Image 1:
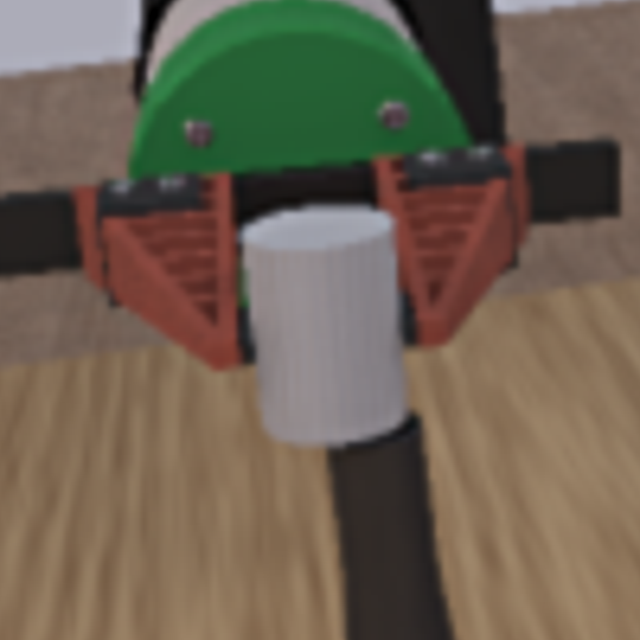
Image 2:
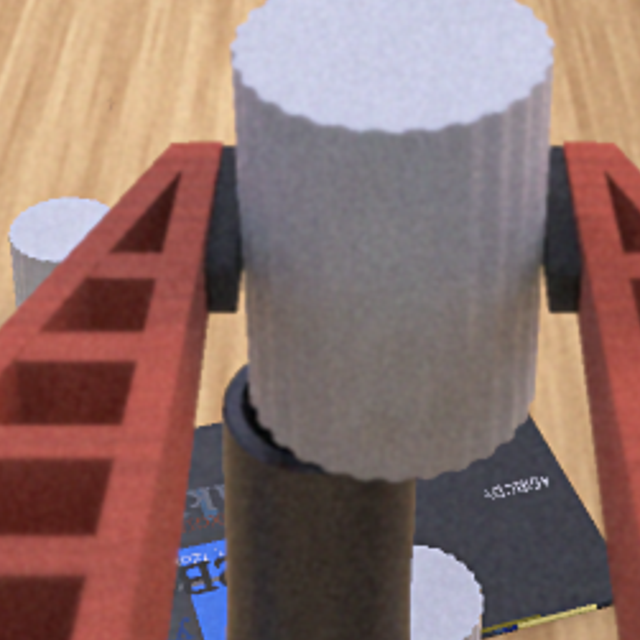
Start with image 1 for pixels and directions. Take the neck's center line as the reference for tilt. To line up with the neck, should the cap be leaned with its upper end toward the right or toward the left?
Its upper end should be leaned toward the left.
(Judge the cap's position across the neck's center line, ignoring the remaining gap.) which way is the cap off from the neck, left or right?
left
